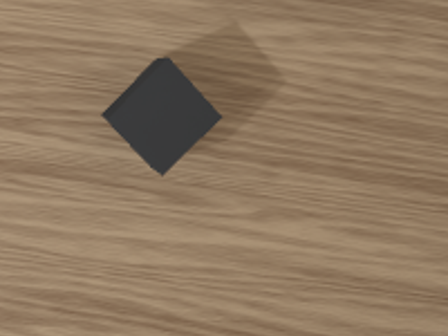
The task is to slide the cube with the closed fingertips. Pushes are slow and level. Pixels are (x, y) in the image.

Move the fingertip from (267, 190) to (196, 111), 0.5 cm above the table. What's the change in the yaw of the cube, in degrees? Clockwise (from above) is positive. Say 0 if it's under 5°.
-26
